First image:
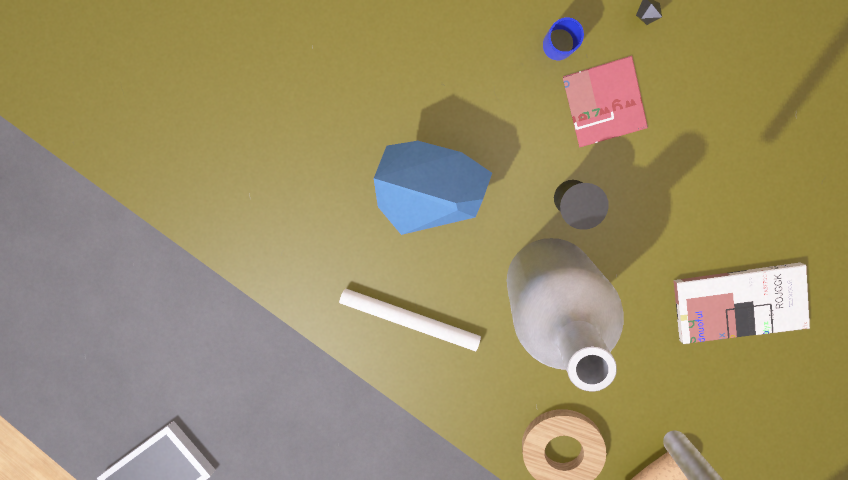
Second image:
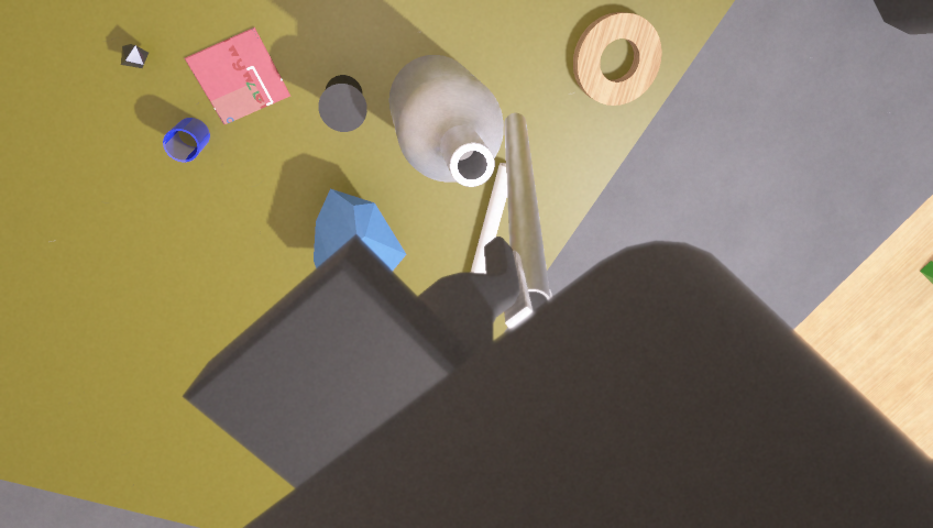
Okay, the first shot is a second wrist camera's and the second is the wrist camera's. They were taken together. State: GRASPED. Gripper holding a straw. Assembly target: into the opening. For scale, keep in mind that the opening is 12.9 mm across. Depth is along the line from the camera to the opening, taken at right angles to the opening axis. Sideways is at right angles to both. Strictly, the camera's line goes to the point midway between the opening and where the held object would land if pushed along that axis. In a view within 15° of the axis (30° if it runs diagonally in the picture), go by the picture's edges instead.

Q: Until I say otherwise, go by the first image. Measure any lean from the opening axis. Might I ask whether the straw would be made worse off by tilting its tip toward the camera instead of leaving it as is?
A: No
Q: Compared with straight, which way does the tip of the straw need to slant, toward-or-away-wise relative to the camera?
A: Toward the camera
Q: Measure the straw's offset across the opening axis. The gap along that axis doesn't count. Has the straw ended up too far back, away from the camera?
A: Yes
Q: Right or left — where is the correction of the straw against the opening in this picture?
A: Left
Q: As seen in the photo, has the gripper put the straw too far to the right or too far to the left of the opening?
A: It has put it too far to the right.
